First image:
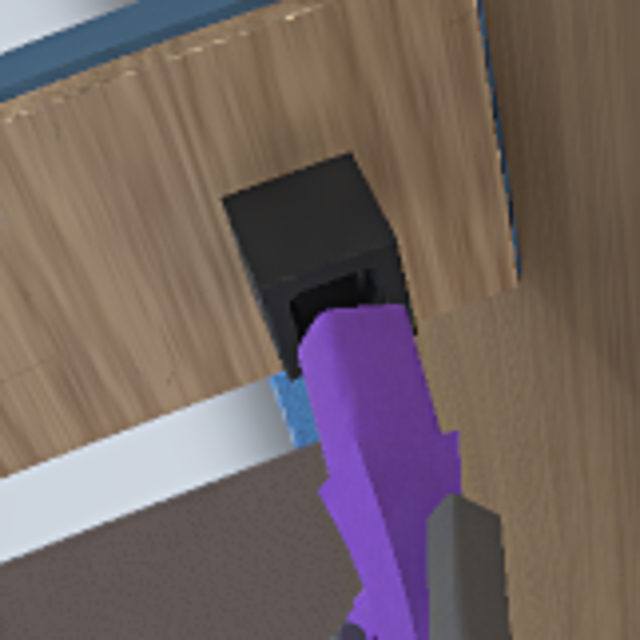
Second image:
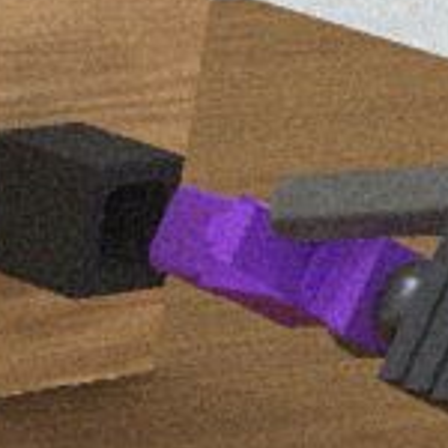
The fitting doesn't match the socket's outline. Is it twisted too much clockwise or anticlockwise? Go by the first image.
clockwise
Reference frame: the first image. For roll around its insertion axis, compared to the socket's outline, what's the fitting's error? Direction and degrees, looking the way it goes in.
Clockwise 24°
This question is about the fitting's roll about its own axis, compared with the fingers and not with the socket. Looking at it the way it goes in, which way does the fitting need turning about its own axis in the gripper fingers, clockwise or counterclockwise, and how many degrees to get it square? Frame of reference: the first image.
22° clockwise
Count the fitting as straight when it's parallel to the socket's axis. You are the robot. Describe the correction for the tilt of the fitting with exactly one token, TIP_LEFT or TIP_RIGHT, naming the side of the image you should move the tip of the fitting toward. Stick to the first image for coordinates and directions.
TIP_LEFT
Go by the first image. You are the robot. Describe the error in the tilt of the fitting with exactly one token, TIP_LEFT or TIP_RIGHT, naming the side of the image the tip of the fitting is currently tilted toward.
TIP_RIGHT
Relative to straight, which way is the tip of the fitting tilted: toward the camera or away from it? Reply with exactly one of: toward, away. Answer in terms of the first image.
toward
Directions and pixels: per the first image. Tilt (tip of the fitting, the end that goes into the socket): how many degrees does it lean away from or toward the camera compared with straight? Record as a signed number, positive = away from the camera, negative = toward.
-19°
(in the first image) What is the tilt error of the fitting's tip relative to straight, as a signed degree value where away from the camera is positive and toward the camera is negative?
-19°
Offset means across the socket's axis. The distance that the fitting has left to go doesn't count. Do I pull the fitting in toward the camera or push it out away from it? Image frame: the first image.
Push it out away from the camera, 4 mm.
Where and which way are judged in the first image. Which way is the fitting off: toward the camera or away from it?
Toward the camera, 4 mm.
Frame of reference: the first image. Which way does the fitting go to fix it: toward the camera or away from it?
Away from the camera, 4 mm.
